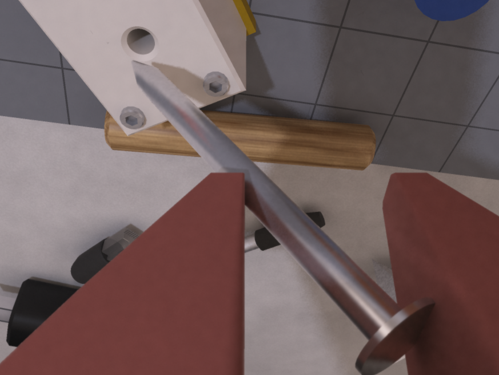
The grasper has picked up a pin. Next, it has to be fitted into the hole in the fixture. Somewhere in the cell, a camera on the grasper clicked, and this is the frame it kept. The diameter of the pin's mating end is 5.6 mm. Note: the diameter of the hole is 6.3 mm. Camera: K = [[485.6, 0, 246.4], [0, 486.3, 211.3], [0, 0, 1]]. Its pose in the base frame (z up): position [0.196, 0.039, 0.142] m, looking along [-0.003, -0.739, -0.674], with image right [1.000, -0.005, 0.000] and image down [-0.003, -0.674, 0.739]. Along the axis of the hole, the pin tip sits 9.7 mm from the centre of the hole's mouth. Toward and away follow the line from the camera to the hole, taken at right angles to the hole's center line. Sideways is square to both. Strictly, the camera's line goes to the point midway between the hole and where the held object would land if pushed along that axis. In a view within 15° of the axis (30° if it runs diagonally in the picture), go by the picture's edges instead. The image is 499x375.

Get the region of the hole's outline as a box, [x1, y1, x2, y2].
[126, 31, 154, 57]

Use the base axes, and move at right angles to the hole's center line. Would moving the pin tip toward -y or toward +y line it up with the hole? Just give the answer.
-y

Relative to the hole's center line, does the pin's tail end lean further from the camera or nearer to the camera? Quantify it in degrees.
16 degrees nearer

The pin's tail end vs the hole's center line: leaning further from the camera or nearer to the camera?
nearer

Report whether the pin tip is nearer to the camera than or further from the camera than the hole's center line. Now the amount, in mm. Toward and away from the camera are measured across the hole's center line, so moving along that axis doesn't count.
1 mm nearer

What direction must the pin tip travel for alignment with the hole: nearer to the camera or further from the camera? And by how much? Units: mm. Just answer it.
1 mm further

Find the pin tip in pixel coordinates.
(132, 62)

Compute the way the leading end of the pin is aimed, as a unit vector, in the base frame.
[-0.54, -0.02, -0.84]

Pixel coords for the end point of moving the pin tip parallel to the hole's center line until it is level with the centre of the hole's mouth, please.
(139, 39)

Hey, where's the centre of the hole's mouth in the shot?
(140, 44)

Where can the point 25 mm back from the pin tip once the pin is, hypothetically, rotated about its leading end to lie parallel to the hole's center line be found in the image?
(110, 137)

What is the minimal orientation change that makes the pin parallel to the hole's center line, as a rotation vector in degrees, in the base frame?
[2, -33, 0]

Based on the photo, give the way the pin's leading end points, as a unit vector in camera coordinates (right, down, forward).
[-0.54, -0.60, 0.59]

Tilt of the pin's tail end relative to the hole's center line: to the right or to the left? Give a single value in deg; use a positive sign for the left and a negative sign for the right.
-29

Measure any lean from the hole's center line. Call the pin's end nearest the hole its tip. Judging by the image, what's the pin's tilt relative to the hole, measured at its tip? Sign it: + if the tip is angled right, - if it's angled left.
-29°

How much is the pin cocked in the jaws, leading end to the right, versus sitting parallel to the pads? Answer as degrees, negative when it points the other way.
-33

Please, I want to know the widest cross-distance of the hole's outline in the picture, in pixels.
29

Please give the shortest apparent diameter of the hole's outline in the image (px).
24

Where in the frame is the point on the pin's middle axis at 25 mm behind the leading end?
(188, 120)
